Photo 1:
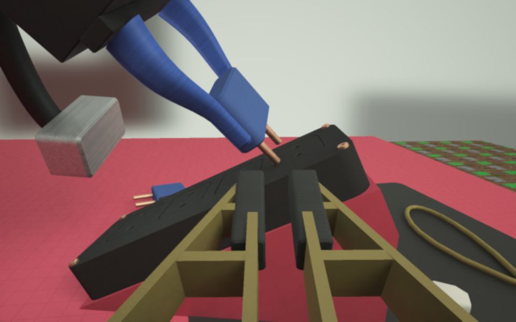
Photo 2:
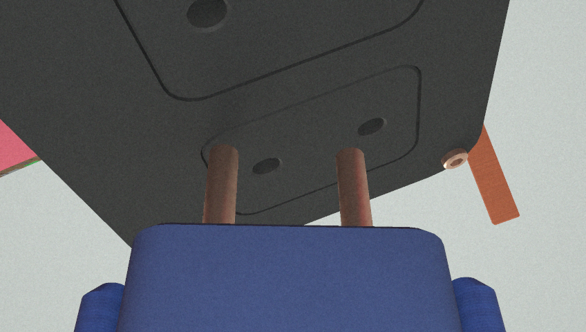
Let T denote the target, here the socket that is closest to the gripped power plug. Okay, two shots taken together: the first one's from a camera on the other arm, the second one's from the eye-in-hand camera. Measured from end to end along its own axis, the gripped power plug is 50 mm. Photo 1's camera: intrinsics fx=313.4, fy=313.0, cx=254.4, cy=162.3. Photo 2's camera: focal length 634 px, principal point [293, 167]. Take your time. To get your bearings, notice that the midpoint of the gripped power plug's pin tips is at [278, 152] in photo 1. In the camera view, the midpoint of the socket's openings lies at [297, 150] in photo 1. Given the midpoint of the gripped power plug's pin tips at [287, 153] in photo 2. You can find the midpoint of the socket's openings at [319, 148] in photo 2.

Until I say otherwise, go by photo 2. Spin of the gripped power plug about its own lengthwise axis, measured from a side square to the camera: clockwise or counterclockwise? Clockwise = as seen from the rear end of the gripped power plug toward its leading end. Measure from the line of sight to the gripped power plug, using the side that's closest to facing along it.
clockwise
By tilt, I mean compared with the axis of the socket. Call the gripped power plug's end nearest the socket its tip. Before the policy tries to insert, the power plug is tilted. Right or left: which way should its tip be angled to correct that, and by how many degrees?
Left, 14 degrees
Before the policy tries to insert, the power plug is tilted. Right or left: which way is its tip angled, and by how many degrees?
Right, 14 degrees
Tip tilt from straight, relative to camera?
16° away from the camera.
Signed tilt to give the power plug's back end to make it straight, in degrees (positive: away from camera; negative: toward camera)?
+16°
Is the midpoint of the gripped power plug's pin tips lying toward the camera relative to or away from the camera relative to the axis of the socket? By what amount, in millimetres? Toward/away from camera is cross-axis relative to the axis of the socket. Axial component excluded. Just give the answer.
10.5 mm toward
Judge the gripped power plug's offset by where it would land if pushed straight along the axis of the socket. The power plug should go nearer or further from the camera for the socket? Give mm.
Further, 10.5 mm.
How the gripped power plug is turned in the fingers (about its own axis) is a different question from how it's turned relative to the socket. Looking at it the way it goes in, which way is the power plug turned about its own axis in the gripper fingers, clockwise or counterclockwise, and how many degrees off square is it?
3° clockwise
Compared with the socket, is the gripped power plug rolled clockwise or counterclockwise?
clockwise
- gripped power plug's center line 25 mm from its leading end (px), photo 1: [250, 121]
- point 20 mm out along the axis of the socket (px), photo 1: [283, 119]
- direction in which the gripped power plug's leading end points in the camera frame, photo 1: [0.64, 0.64, 0.42]
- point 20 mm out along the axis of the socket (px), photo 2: [363, 251]
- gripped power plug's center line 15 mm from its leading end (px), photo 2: [288, 233]
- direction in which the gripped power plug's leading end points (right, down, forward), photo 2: [-0.02, -0.73, 0.68]
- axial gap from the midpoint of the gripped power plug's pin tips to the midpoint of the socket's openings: 4.8 mm
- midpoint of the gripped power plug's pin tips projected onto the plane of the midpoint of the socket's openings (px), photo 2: [277, 128]
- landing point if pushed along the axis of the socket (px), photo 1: [281, 159]
